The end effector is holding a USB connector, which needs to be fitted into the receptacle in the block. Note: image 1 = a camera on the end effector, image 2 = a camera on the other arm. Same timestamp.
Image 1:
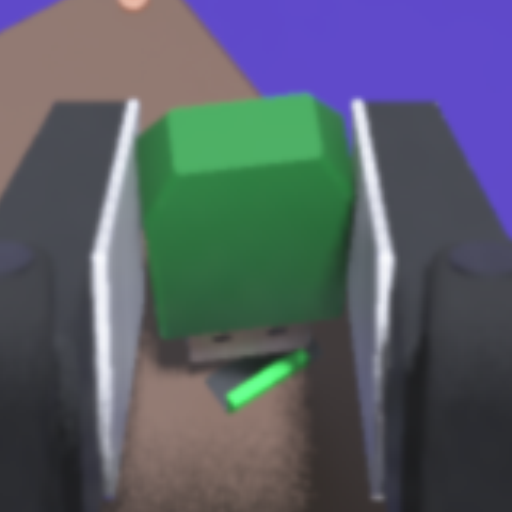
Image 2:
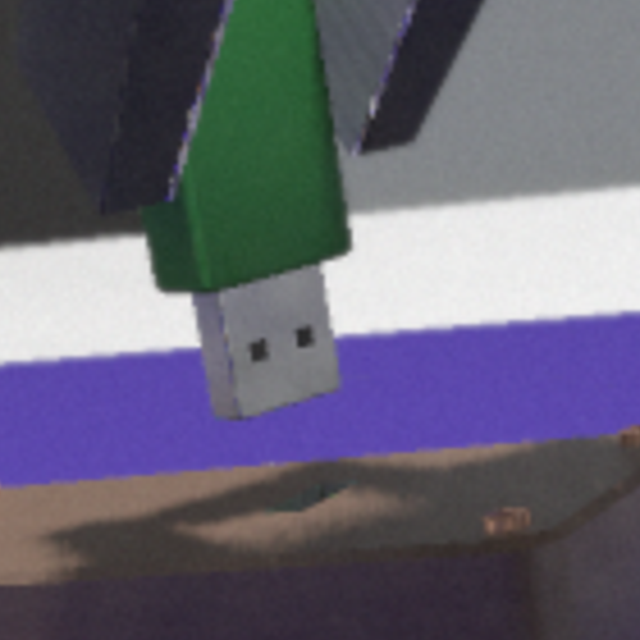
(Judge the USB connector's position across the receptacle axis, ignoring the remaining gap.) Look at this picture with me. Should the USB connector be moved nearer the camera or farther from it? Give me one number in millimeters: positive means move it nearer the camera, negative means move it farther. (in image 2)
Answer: -1.2 mm

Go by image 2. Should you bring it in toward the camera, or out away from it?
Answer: Out away from it

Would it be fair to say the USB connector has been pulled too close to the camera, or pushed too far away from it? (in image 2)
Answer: pulled

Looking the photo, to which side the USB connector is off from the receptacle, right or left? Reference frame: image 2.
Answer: Left

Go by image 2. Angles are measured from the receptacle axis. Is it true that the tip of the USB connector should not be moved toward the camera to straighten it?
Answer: No

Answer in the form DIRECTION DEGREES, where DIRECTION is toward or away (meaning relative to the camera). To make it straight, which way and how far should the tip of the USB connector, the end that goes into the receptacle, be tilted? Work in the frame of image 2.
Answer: toward 3
